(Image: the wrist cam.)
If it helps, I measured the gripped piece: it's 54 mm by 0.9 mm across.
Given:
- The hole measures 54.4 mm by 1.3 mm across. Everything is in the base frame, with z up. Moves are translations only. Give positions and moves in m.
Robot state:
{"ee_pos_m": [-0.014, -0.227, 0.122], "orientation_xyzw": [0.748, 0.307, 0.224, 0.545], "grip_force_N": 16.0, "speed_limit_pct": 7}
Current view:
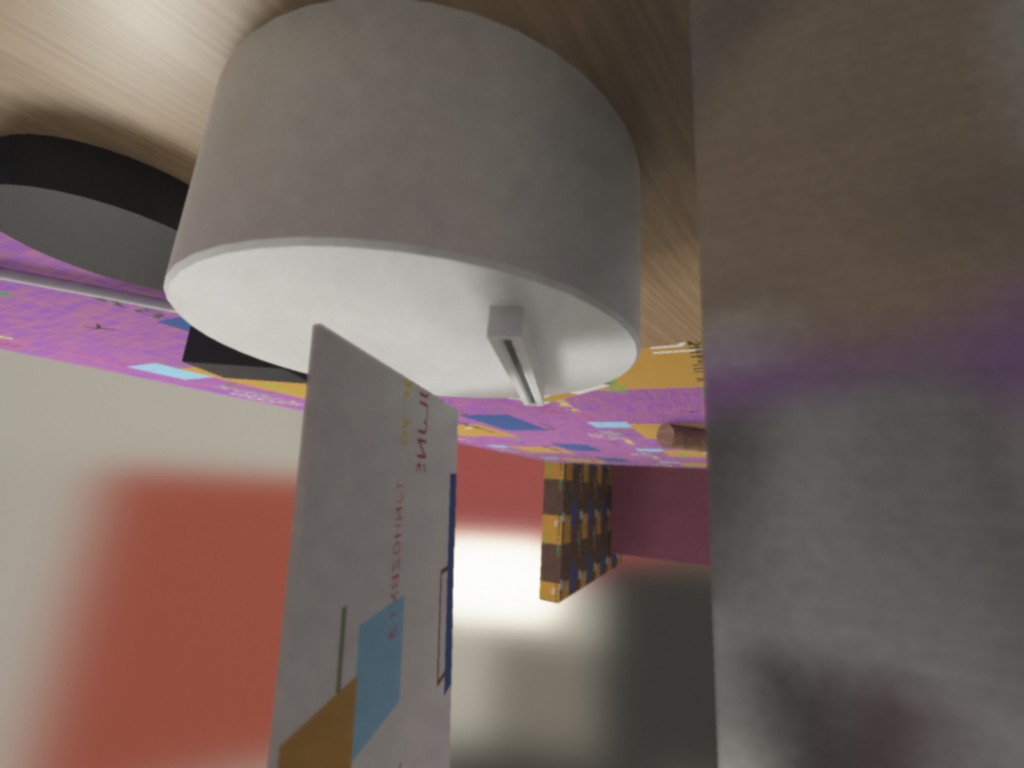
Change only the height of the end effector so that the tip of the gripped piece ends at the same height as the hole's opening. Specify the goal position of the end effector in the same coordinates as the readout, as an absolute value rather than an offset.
[-0.014, -0.227, 0.115]

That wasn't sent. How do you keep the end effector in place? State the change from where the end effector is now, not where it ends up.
[0.000, 0.000, 0.000]
